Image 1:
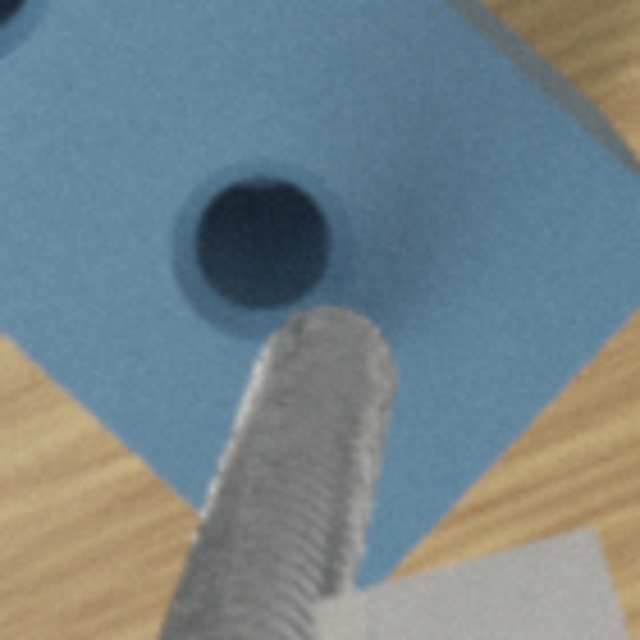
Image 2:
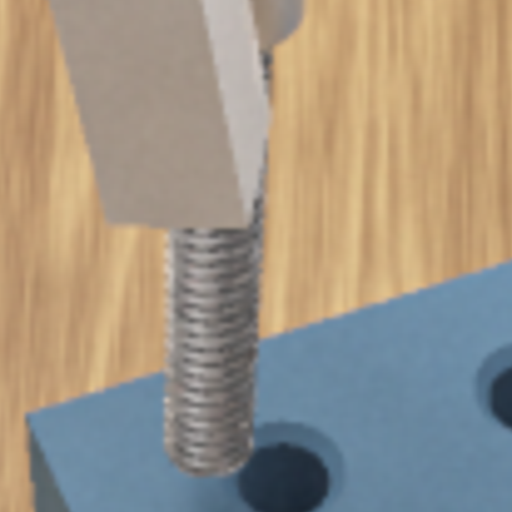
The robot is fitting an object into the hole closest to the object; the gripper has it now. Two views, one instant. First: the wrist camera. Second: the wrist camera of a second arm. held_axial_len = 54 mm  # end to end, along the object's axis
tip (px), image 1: [330, 368]
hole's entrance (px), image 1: [263, 250]
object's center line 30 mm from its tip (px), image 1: [260, 608]
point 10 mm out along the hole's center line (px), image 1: [265, 298]
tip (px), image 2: [208, 448]
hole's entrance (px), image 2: [283, 471]
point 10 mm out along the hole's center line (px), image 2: [286, 403]
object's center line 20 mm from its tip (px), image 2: [214, 275]
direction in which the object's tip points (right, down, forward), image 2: [-0.04, 0.65, 0.76]
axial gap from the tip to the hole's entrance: 5.0 mm
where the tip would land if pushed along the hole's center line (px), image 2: [208, 481]
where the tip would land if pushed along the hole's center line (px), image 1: [326, 341]
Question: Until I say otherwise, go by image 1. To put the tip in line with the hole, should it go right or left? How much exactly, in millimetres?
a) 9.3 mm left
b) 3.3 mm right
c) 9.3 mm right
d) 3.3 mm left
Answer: d
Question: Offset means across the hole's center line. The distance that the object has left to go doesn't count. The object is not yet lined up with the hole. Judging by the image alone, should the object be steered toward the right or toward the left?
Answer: Toward the left
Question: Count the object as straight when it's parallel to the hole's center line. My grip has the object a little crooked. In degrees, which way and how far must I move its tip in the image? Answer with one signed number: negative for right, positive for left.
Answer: 8.7°
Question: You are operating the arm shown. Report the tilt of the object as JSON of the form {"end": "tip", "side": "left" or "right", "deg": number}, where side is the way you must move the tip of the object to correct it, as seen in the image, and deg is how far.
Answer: {"end": "tip", "side": "left", "deg": 8.7}
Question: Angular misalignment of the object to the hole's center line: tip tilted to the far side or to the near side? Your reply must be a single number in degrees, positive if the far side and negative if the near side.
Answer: -1.8
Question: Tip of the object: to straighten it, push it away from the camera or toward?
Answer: Away
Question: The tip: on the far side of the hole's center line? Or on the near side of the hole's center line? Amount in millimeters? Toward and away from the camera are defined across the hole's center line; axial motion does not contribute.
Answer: far side, 5.9 mm
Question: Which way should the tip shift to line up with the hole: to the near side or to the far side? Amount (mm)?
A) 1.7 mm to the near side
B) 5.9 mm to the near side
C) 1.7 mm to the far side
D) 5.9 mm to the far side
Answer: B
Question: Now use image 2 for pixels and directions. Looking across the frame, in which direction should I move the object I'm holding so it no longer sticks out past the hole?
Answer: To the right.
